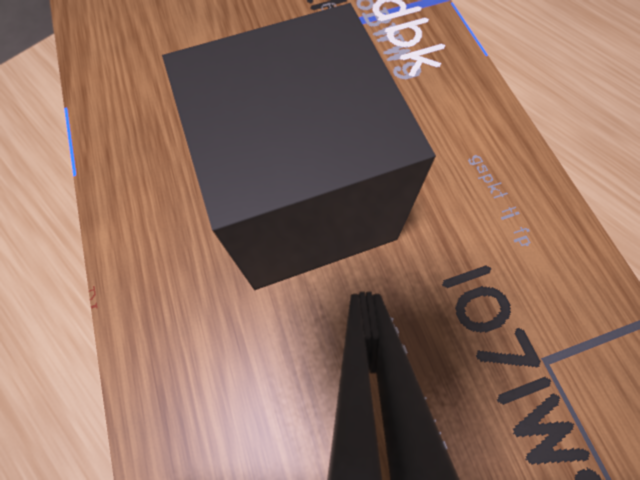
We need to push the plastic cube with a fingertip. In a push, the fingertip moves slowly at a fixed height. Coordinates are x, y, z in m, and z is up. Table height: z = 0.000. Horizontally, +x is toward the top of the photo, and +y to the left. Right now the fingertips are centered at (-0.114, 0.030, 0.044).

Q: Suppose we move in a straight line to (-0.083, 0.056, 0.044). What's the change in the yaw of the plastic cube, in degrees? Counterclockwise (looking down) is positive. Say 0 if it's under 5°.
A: -13
